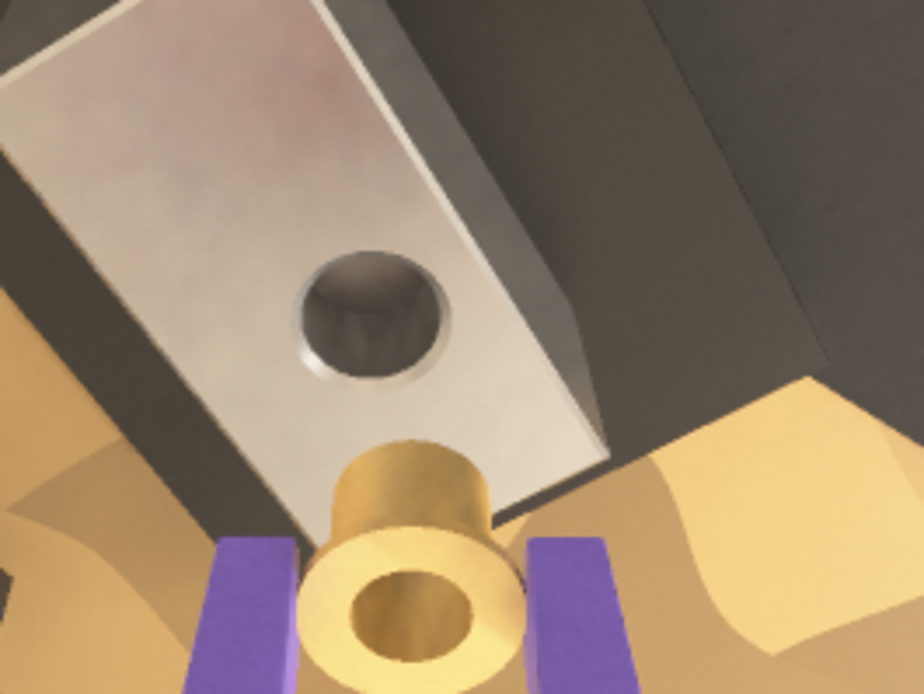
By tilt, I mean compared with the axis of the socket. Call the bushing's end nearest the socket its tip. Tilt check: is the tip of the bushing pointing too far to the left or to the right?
right
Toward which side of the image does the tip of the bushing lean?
Right
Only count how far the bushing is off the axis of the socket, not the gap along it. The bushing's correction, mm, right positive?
-3.6 mm
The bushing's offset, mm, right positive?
3.6 mm
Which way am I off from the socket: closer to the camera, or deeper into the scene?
Closer to the camera.
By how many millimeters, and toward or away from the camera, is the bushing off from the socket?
1.0 mm toward the camera.
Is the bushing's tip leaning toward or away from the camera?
It's leaning toward the camera.
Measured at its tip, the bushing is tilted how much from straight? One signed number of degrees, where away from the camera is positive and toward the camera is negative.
-3°
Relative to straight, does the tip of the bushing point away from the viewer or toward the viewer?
toward
